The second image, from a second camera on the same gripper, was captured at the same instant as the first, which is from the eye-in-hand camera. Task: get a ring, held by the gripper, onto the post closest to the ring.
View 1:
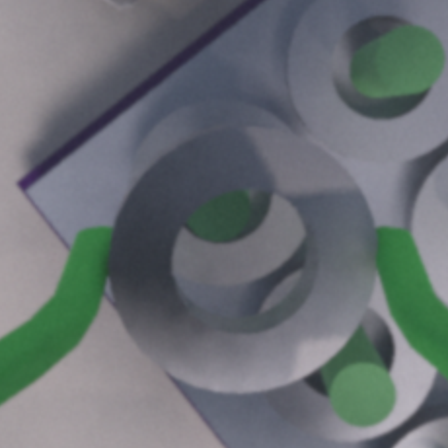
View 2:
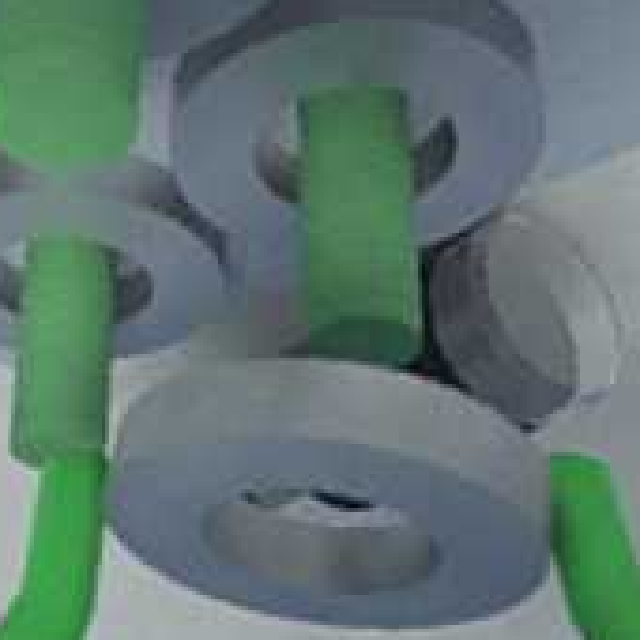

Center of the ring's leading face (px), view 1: (238, 250)
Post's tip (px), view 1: (217, 208)
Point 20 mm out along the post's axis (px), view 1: (212, 225)
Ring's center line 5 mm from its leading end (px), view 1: (243, 258)
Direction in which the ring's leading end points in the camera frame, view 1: [-0.12, -0.12, 0.99]
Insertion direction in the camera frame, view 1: [0.04, -0.06, 1.00]
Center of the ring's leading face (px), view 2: (329, 476)
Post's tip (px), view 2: (362, 346)
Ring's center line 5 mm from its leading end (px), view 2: (322, 521)
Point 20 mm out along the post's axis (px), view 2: (369, 520)
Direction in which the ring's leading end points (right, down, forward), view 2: [0.18, -0.88, 0.43]
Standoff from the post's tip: 0.017 m
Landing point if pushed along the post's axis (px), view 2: (325, 324)
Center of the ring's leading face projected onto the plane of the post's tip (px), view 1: (239, 232)
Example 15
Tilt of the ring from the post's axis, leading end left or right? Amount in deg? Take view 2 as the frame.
9 degrees right
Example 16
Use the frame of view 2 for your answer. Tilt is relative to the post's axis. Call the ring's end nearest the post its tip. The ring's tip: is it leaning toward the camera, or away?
away
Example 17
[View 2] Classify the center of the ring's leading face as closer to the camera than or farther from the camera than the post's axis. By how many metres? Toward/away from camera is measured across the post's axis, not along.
0.005 m closer
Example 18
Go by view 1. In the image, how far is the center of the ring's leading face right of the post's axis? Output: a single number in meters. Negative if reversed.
0.004
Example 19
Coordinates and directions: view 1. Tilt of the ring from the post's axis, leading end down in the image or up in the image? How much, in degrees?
3 degrees up
